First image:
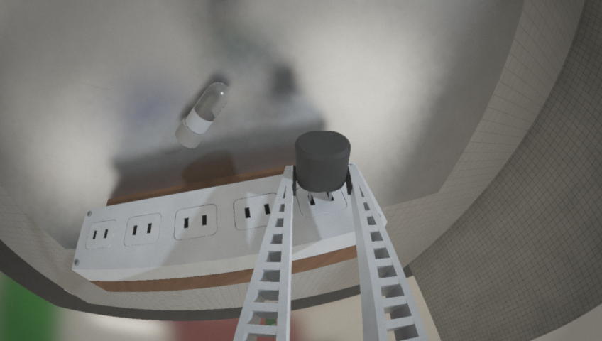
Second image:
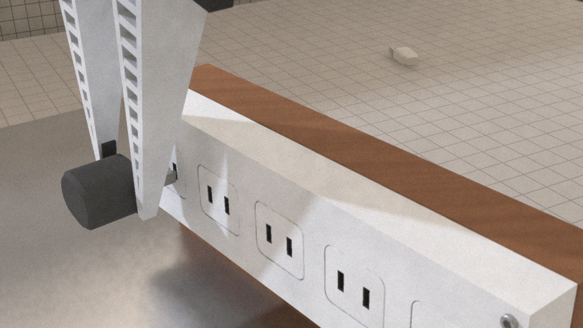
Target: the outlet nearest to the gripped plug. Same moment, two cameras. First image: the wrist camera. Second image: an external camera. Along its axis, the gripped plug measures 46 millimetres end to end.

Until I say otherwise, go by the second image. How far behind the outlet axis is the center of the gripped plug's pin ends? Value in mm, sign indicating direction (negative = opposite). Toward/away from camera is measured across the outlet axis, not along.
-0.5
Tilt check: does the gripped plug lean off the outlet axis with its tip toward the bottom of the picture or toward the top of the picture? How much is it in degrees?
1° up
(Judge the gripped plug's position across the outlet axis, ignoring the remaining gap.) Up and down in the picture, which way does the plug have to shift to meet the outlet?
Up
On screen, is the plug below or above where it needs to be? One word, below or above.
below
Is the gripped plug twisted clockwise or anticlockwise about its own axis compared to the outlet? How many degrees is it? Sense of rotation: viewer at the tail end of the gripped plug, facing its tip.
14° clockwise
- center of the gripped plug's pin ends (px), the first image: (319, 197)
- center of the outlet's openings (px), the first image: (320, 198)
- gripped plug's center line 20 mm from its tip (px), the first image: (321, 176)
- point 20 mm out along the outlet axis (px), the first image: (323, 177)
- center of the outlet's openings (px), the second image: (167, 166)
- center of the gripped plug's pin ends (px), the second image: (168, 168)
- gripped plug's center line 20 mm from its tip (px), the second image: (129, 182)
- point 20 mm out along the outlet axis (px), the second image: (128, 179)
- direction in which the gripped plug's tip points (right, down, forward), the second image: [0.77, -0.31, 0.55]
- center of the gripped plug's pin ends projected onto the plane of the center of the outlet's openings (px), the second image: (168, 167)
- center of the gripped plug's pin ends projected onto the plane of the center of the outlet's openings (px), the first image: (319, 197)
